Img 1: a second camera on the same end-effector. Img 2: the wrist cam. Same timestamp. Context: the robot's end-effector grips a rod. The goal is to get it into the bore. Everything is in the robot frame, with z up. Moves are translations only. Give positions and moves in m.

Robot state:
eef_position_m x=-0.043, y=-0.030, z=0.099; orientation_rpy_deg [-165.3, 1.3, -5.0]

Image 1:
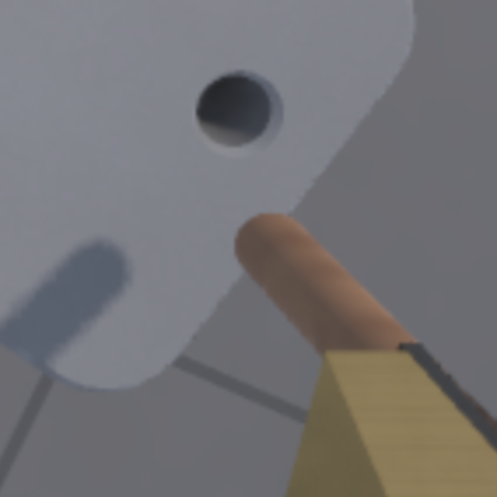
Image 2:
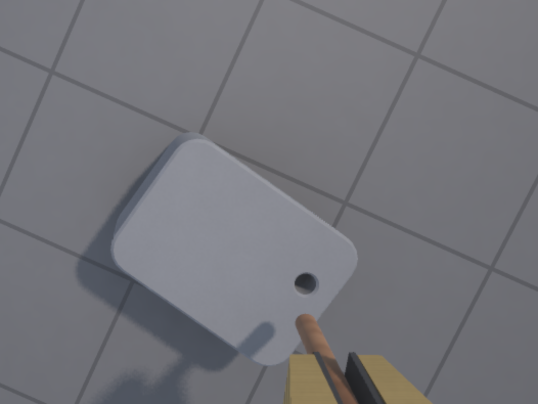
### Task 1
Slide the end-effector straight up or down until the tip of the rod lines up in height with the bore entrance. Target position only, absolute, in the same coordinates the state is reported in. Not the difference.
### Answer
x=-0.043, y=-0.030, z=0.089
